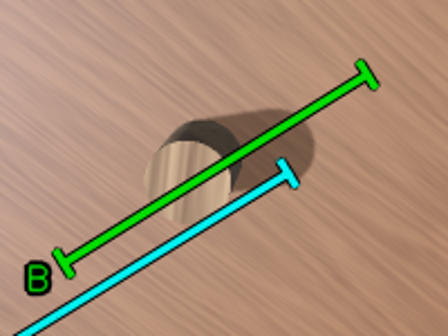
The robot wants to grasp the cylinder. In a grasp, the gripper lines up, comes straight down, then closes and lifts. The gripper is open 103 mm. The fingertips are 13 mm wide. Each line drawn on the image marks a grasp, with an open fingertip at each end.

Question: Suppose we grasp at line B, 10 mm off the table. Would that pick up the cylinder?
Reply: Yes
